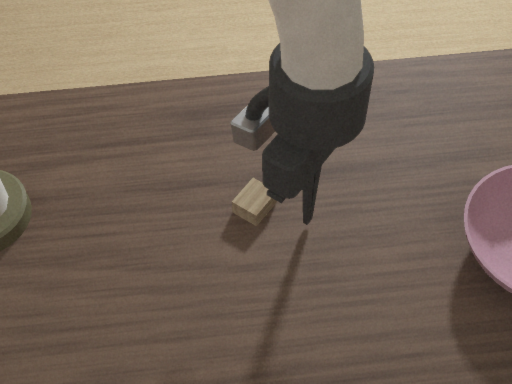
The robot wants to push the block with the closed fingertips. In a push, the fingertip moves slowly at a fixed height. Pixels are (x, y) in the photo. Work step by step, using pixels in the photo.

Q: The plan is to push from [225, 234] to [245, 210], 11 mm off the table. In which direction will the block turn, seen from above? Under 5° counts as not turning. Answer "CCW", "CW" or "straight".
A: Center of mass: [254, 201]
The line of the push goes through the center of mass.
That leaves almost no lever to turn it.
Answer: straight
